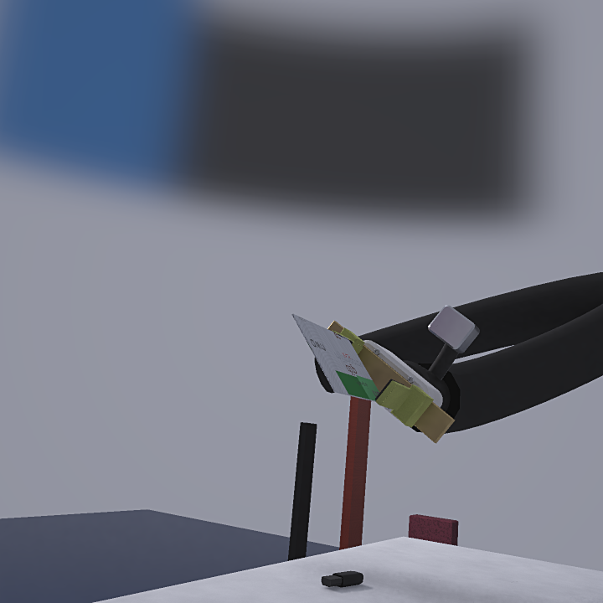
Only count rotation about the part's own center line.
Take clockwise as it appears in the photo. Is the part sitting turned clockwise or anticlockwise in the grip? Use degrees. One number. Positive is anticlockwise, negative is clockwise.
-18.6
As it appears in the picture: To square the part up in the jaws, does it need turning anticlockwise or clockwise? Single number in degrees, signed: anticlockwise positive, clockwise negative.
18.6
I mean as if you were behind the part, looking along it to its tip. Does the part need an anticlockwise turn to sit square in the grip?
no
